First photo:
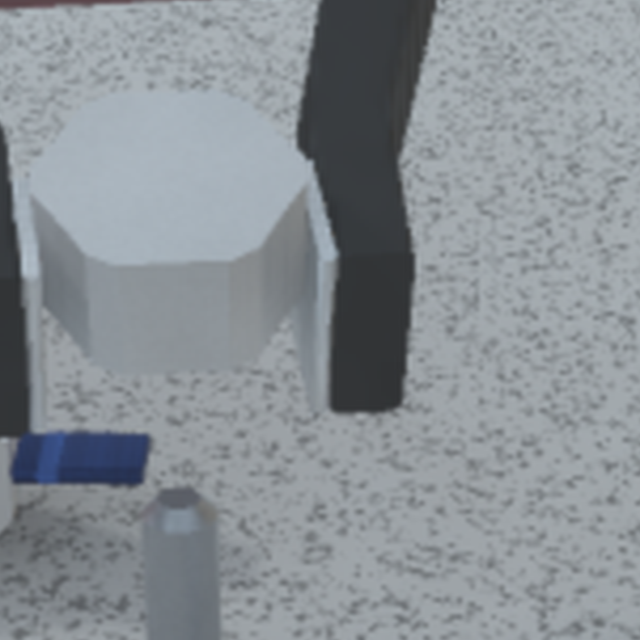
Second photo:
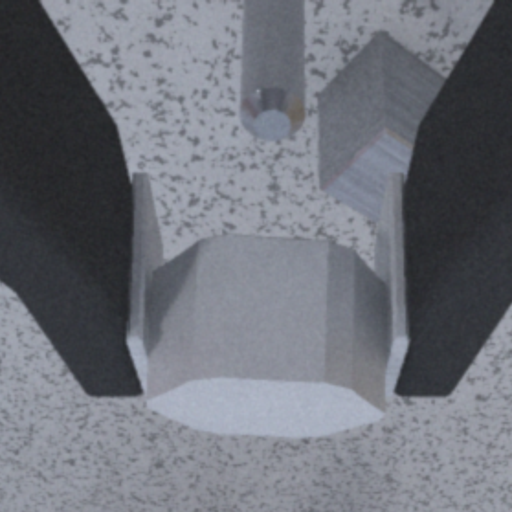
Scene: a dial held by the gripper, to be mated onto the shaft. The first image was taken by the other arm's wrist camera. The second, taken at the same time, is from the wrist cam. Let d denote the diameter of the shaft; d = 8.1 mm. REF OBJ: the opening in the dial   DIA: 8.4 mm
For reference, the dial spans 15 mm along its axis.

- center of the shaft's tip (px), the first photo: (179, 497)
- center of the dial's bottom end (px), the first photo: (172, 287)
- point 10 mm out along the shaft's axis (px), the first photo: (176, 413)
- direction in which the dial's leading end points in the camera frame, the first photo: [0.01, 0.63, 0.77]
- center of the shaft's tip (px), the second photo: (272, 125)
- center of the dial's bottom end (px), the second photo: (270, 281)
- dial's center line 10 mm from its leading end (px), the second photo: (266, 368)
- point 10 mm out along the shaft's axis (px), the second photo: (271, 187)
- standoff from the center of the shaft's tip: 24.1 mm
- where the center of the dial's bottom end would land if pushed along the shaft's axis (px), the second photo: (272, 124)
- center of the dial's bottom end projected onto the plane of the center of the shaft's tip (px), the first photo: (179, 497)
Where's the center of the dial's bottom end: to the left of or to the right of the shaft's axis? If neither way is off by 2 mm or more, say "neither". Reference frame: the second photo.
neither
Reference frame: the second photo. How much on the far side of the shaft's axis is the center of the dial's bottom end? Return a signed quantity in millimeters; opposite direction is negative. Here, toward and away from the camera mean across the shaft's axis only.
-0.1
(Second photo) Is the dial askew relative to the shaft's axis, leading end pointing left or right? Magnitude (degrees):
right, 1 degree
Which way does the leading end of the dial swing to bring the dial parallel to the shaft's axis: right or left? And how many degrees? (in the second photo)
left, 1 degree
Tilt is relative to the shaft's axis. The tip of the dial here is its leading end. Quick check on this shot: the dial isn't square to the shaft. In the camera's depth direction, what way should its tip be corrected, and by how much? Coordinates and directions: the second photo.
Away from the camera, 18°
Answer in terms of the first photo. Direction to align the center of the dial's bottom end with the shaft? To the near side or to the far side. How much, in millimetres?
near side, 0.1 mm
